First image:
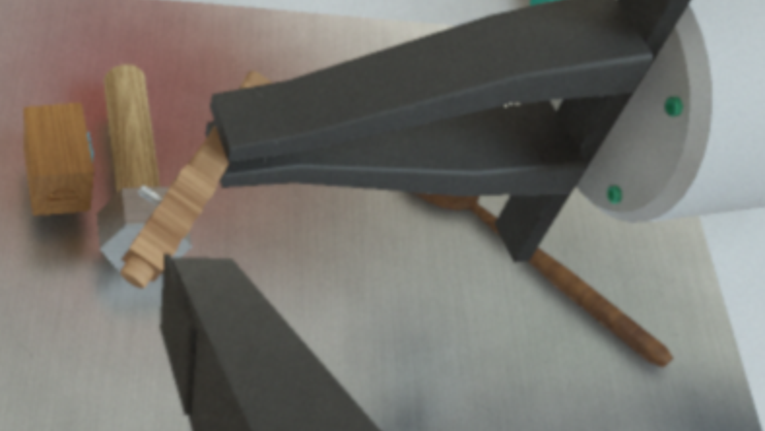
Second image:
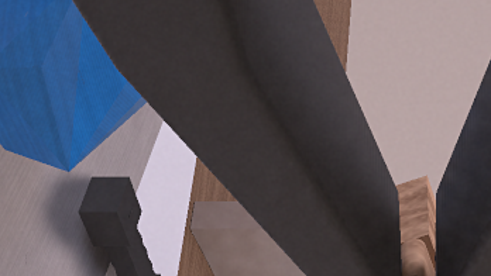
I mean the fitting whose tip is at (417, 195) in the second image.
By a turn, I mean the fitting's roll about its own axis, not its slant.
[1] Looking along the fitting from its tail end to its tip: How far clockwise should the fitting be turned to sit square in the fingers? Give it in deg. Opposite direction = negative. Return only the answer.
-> 18
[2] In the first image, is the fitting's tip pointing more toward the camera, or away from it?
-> toward
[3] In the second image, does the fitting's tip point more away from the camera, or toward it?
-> away
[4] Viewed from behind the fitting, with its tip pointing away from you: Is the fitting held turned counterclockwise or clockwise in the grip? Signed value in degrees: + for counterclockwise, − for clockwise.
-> 18
